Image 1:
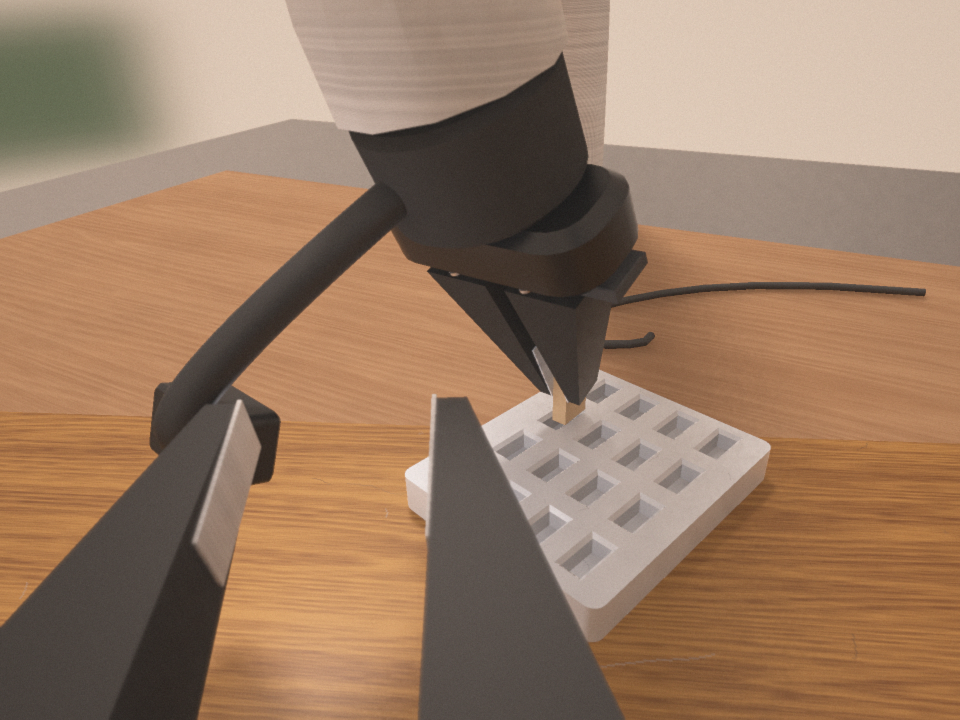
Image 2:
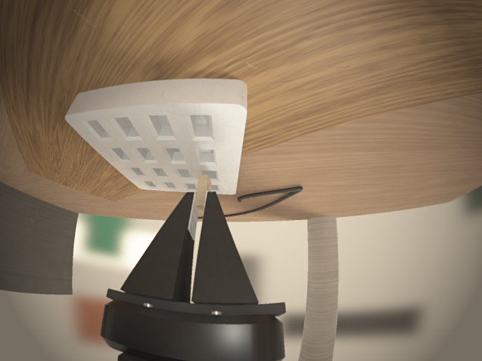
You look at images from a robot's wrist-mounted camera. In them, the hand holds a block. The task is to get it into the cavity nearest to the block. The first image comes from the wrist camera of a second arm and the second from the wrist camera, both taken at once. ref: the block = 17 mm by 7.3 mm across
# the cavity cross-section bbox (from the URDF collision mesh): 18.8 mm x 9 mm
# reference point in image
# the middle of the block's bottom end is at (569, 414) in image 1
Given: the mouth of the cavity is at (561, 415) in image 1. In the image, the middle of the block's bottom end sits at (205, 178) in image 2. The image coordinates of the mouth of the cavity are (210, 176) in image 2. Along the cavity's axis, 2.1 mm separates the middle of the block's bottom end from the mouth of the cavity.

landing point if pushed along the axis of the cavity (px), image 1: (568, 418)
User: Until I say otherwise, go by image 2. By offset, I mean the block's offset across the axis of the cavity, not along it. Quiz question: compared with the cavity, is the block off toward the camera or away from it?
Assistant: Away from it
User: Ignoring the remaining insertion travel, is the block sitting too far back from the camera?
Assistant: Yes.
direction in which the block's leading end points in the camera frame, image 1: [0.03, 0.87, 0.49]
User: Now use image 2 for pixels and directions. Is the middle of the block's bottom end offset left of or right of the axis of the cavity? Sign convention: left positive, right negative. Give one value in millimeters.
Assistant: +4
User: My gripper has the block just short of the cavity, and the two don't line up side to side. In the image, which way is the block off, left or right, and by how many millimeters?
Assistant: Left, 4 mm
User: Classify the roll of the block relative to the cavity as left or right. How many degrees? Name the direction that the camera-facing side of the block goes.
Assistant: 5° left
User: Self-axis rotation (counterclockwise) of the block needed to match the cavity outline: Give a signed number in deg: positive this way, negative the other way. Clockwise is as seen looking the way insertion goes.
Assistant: -5
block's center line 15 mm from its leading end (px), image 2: (203, 196)
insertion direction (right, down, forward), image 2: [0.03, -0.93, 0.36]
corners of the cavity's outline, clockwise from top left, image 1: (541, 420), (566, 404), (581, 411), (556, 427)
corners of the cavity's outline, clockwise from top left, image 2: (203, 171), (215, 171), (216, 180), (205, 180)
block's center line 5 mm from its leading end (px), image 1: (569, 406)
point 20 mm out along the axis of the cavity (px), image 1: (562, 380)
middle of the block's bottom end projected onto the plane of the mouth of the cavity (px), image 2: (205, 176)
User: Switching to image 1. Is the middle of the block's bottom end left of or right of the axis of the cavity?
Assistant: right
